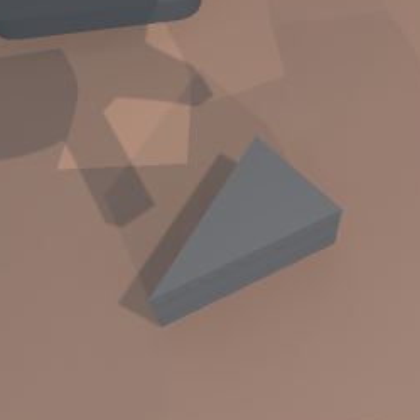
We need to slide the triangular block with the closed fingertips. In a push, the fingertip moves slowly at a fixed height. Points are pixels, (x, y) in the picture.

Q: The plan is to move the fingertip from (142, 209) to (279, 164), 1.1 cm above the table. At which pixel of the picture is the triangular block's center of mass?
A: (252, 229)

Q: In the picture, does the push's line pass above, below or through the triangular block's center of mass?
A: Above it

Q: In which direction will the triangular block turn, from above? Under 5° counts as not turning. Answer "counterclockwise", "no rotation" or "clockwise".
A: clockwise
